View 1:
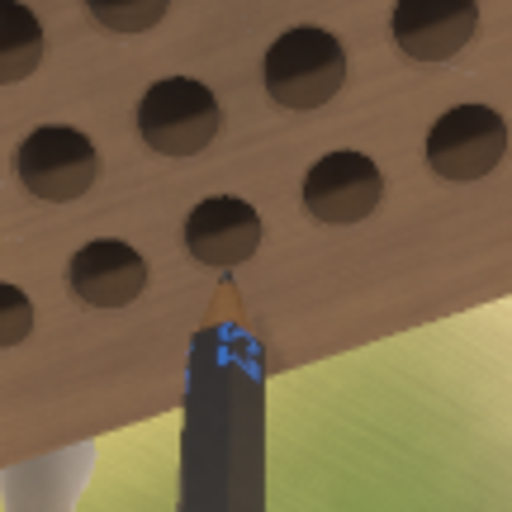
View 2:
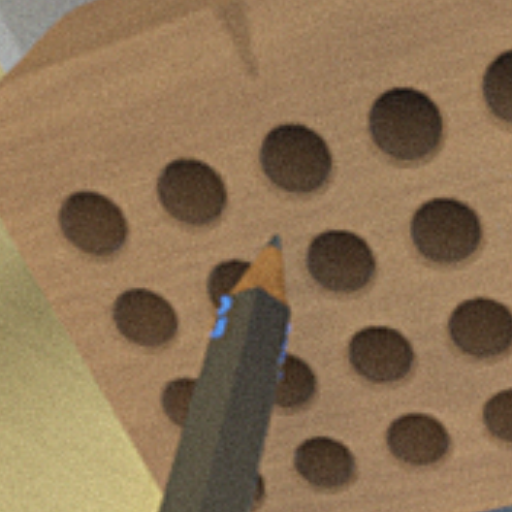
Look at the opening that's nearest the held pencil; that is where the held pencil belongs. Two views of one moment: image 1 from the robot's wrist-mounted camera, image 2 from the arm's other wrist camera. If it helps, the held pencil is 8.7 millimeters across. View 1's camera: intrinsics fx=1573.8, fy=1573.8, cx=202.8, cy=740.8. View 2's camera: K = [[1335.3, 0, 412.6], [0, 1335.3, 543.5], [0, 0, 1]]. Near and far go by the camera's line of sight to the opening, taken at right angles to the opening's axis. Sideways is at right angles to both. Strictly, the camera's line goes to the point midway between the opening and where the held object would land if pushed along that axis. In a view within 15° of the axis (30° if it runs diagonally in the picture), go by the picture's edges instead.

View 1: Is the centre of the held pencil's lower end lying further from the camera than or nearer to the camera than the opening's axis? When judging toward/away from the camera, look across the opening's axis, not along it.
Nearer
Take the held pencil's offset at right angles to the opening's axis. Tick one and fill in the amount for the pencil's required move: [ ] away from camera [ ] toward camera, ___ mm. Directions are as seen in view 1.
Away from camera, 3.1 mm
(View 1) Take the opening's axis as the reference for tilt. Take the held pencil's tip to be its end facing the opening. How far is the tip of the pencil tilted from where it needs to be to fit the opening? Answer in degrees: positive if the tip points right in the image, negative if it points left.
+4°
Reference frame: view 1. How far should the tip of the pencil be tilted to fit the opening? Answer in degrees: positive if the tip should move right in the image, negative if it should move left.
-4°
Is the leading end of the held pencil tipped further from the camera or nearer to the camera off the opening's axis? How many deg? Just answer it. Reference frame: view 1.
2 deg further
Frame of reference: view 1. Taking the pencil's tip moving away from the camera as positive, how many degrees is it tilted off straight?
2°
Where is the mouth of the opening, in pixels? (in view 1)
[223, 235]
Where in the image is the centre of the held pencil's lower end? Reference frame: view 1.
[227, 273]
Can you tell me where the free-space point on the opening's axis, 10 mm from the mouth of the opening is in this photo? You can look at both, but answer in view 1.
[228, 278]
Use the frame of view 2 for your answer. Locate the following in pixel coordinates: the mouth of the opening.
[294, 161]
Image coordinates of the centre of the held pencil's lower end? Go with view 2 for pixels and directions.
[276, 236]
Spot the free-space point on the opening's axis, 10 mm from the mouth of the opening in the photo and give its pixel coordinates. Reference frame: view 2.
[278, 196]
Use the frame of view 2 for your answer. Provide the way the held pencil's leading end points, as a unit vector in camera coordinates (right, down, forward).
[0.05, -0.66, 0.75]
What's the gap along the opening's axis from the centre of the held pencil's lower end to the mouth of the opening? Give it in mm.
14.4 mm
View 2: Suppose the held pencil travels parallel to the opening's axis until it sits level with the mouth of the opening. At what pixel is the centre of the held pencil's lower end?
[298, 185]
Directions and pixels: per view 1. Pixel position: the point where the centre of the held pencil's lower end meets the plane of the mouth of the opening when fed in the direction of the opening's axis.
[220, 211]
